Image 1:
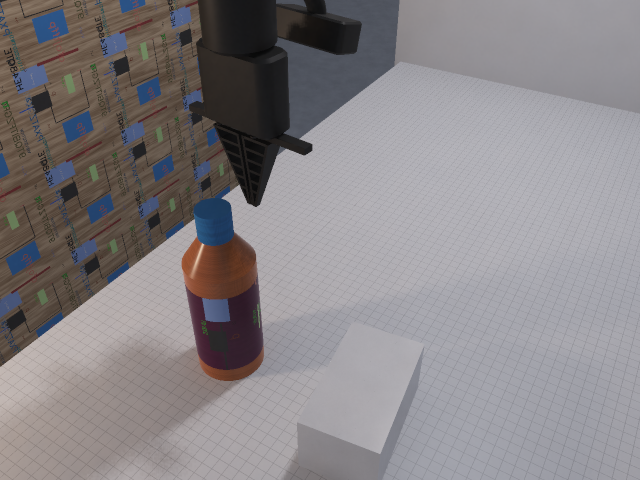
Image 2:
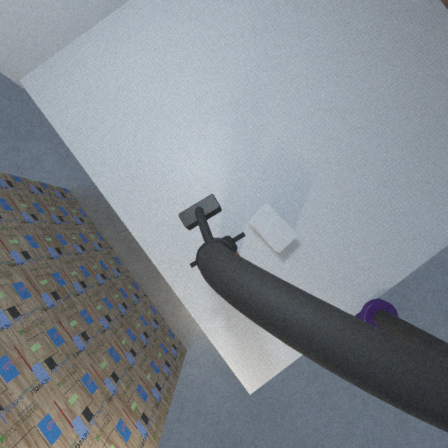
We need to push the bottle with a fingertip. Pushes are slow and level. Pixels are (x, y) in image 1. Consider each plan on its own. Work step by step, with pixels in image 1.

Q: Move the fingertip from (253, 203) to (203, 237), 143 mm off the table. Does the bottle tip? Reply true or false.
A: Center of mass: (224, 301)
The push is 143 mm up, and the edge of the base is 29 mm past the center of mass.
Tipping takes table friction over about 0.2, and most tables have more.
Answer: true

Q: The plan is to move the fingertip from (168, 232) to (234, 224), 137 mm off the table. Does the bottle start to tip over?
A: Center of mass: (224, 301)
The push is 137 mm up, and the edge of the base is 29 mm past the center of mass.
Tipping takes table friction over about 0.2, and most tables have more.
Answer: Yes
